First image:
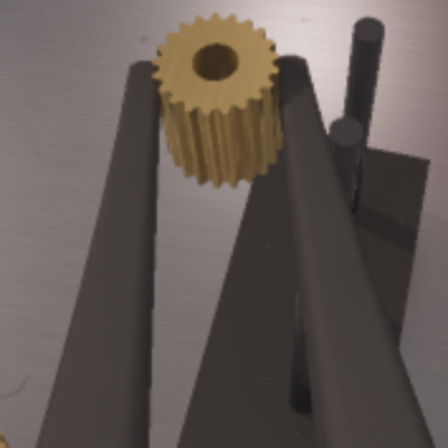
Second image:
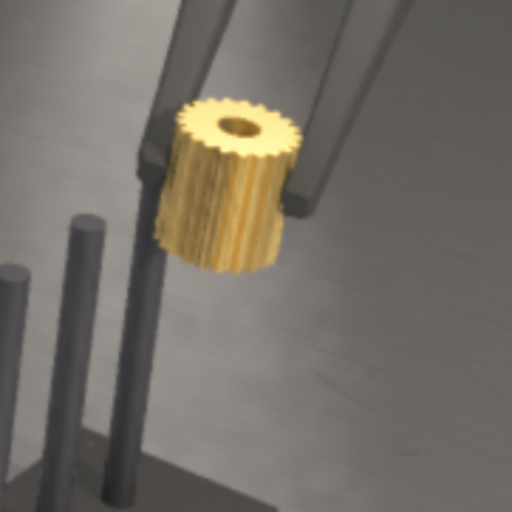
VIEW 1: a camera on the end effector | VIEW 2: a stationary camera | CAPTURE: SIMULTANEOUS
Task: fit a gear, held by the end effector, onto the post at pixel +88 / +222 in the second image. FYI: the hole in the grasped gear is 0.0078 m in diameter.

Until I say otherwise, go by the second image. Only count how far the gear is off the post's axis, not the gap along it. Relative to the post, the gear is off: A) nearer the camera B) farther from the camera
A
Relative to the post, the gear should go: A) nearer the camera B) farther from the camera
B
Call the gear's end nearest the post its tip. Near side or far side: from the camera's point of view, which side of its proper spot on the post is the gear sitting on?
Near side
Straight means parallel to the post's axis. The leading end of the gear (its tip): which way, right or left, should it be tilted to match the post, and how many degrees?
Right, 3°
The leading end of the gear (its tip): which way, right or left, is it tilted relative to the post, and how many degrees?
Left, 3°
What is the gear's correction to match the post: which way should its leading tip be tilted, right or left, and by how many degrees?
Right, 3 degrees
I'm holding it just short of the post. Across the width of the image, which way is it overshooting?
To the right.
